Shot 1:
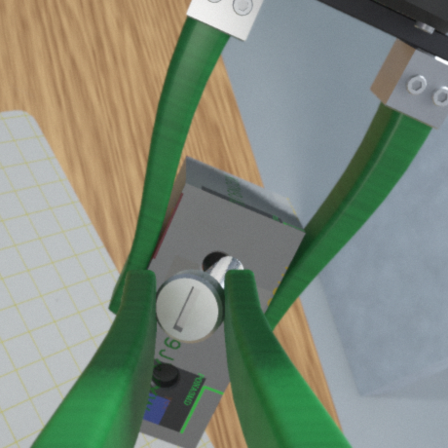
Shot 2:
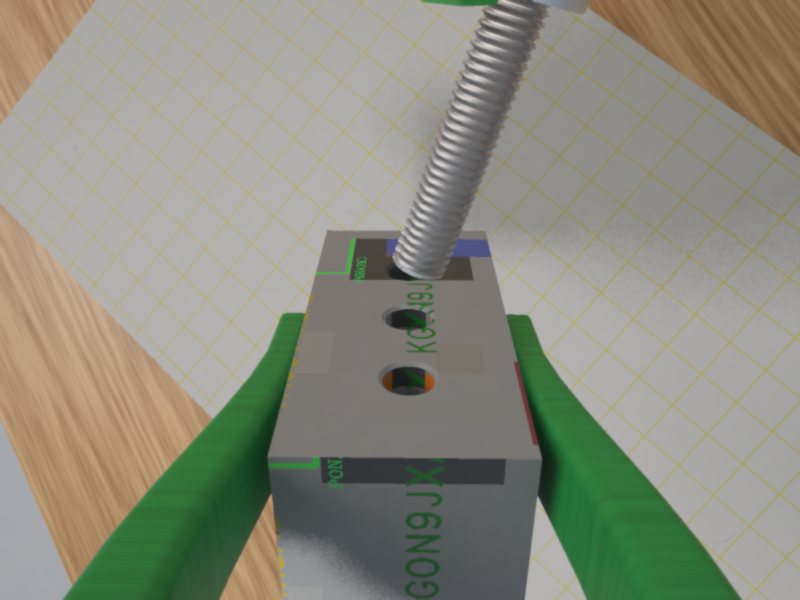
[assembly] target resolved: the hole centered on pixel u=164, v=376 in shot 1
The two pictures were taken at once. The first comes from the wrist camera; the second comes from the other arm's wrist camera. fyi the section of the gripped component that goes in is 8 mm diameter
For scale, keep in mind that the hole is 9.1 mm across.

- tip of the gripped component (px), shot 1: (229, 270)
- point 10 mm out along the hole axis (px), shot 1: (163, 393)
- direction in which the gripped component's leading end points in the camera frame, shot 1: [0.25, -0.16, 0.95]
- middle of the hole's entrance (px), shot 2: (408, 270)
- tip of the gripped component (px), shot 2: (418, 265)
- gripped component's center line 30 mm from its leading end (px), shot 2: (497, 60)
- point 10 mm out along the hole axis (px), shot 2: (409, 228)
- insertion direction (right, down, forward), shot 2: [0.00, 0.89, 0.46]
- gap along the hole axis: 25.2 mm
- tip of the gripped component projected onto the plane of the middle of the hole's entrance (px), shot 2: (416, 409)
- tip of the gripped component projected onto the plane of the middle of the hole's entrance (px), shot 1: (225, 240)

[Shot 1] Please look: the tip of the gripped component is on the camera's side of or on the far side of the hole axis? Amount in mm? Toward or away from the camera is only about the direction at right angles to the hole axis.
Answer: camera's side, 47.1 mm

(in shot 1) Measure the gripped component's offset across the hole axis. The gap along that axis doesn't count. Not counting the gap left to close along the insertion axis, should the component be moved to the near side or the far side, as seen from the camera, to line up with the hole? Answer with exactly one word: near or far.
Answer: far

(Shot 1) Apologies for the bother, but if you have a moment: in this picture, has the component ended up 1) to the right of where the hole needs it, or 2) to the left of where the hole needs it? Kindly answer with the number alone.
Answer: 1

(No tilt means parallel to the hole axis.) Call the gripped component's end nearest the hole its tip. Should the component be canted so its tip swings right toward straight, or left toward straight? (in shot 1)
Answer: Left

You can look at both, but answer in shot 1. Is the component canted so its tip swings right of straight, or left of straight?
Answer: Right

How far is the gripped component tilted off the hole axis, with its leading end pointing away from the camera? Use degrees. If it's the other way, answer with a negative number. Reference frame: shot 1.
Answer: +10

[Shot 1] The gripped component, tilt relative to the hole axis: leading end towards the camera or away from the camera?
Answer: away

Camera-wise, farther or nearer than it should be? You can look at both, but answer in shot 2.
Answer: Nearer
